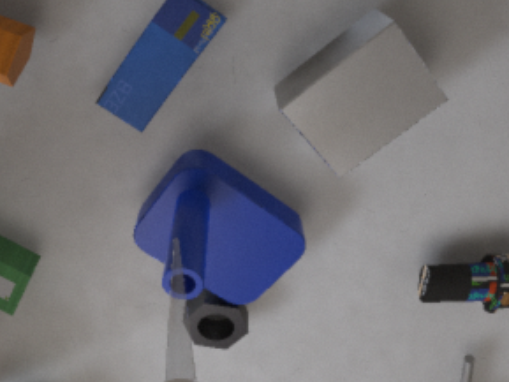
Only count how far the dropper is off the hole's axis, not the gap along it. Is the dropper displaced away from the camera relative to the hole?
No
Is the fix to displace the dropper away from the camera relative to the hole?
Yes
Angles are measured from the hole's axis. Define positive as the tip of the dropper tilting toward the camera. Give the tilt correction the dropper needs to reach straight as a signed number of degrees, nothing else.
-8.9
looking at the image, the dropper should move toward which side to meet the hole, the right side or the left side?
the right side
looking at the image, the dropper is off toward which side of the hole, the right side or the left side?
the left side
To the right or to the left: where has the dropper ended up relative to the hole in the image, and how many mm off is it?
To the left, 3.4 mm
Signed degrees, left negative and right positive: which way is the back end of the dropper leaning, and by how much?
+7.2°
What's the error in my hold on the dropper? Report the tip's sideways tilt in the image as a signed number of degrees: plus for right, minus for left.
-7.2°
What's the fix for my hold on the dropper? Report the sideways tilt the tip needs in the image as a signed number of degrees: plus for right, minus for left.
7.2°
